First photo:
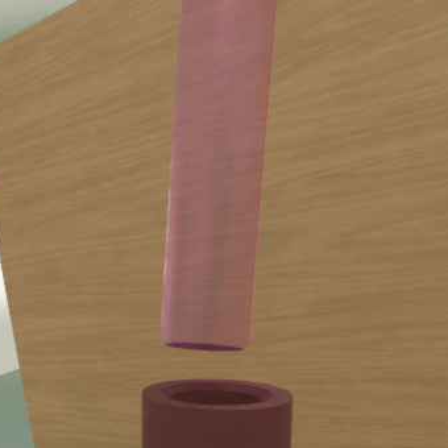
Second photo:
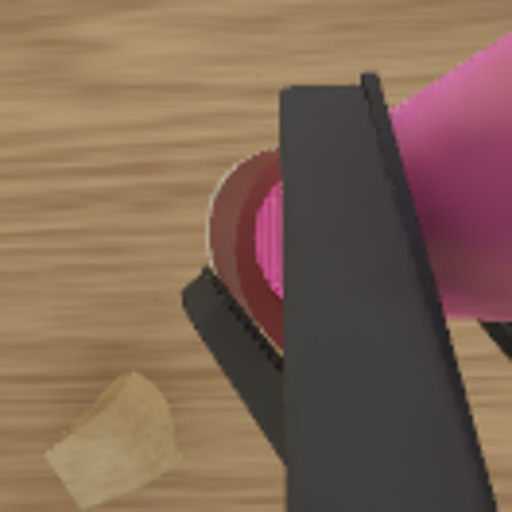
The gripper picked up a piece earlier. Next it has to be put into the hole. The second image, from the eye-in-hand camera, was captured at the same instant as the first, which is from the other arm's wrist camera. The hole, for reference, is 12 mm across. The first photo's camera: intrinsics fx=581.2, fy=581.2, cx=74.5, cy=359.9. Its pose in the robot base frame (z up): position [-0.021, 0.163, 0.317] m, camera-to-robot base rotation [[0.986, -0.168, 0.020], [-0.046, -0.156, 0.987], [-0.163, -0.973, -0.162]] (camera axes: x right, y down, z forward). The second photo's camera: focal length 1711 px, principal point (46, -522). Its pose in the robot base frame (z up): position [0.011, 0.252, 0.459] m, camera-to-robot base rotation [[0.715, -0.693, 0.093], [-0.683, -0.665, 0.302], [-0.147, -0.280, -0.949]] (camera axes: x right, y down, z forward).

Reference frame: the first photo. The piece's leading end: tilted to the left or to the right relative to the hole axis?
Left
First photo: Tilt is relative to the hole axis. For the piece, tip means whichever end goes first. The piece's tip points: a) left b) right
a
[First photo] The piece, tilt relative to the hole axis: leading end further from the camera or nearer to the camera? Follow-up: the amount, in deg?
Nearer, 3°
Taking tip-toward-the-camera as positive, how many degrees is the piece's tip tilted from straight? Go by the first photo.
3 degrees
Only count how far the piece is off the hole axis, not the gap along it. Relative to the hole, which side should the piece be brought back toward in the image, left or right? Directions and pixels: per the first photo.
Right
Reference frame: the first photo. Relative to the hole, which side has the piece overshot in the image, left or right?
Left
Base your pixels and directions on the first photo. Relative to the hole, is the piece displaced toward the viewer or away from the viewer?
Away from the viewer
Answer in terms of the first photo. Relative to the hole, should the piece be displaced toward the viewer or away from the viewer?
Toward the viewer
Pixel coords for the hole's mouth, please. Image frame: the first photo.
(215, 392)
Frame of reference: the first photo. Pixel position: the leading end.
(203, 346)
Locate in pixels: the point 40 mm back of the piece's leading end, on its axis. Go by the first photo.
(226, 18)
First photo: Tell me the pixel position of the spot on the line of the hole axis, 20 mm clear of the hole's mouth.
(218, 231)
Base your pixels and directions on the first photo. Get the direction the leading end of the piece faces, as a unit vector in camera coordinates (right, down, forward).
[-0.04, 0.99, 0.12]
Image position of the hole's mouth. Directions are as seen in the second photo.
(344, 254)
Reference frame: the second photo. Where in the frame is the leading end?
(321, 241)
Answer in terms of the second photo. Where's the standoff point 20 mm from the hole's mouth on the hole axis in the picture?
(376, 265)
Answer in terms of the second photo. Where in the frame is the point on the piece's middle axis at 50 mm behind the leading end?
(436, 208)
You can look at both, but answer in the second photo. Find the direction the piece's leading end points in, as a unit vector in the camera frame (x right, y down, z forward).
[0.02, 0.44, 0.90]
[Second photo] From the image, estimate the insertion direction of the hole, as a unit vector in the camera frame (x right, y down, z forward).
[0.04, 0.38, 0.92]
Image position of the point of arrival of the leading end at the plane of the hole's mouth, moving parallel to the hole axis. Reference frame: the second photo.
(314, 239)
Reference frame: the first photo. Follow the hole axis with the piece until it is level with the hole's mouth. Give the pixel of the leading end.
(202, 388)
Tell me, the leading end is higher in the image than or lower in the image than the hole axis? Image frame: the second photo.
Higher
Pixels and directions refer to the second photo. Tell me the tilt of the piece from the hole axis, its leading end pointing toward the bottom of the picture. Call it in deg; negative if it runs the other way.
4
